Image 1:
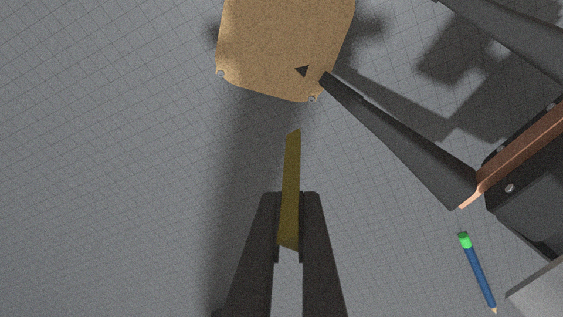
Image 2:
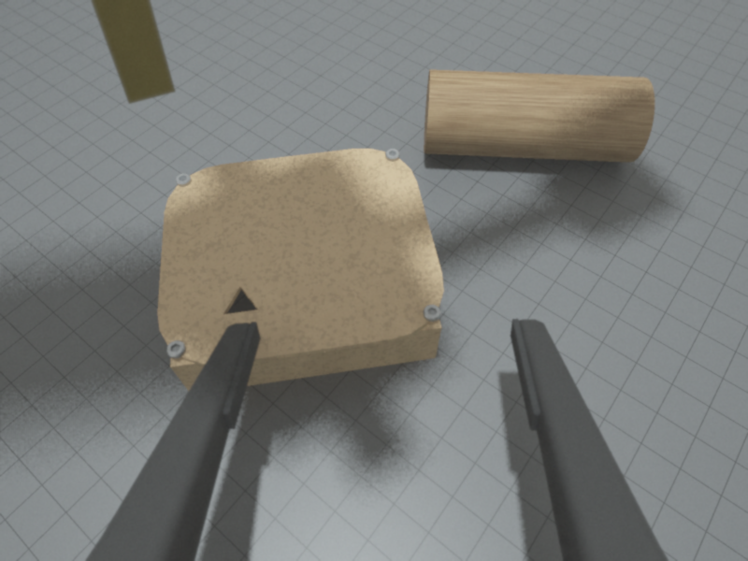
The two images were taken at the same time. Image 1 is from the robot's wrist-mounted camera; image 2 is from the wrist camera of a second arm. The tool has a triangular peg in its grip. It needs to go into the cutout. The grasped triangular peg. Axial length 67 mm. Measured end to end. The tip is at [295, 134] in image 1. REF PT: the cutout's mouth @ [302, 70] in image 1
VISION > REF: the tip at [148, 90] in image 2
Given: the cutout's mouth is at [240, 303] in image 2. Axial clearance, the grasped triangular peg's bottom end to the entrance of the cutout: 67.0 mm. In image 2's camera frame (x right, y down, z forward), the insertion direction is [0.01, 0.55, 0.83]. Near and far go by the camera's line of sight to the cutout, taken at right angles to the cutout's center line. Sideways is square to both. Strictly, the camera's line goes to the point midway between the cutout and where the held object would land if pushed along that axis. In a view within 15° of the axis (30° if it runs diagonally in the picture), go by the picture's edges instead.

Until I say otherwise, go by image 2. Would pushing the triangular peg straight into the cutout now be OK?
No. Tilt the triangular peg's back end 4 degrees left, pivoting on its tip. Turn it 19 degrees clockwise, as seen from its back end. Move the triangular peg 0.8 mm right and 2.5 mm to the near side. Then guide it straight in.
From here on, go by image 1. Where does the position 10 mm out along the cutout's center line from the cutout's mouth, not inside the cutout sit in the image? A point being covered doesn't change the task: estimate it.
[302, 78]
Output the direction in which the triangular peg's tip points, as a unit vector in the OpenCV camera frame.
[0.06, -0.56, 0.83]
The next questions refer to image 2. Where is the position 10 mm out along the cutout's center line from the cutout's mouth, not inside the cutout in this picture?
[232, 283]
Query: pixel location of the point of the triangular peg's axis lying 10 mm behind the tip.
[130, 34]
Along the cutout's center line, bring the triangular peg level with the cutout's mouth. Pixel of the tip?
[234, 297]
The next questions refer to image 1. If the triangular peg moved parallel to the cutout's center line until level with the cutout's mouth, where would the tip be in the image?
[298, 71]
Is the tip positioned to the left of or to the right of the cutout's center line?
Left
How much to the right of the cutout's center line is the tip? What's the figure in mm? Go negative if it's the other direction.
-2.5
